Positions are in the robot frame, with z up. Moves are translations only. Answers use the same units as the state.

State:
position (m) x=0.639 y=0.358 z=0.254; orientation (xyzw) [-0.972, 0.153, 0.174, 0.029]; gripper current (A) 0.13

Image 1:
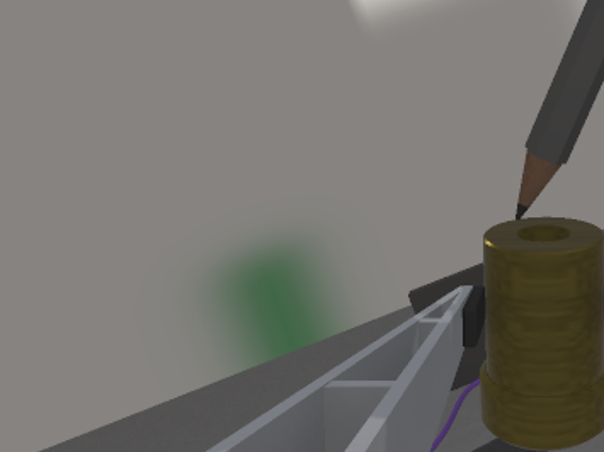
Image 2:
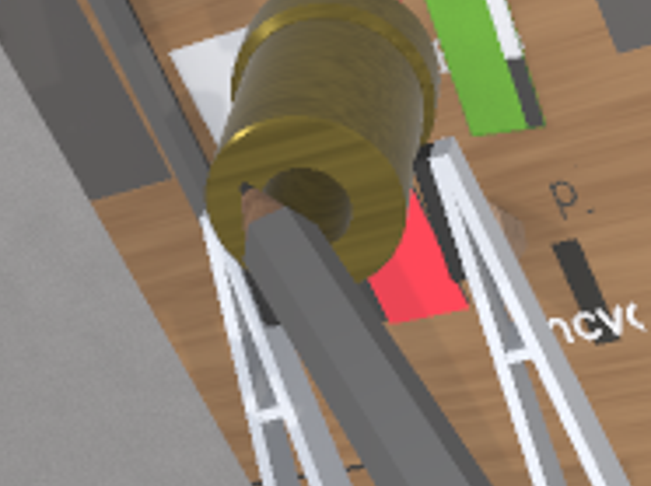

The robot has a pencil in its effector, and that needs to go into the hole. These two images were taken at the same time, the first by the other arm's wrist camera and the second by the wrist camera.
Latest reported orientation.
[-0.972, 0.153, 0.174, 0.029]
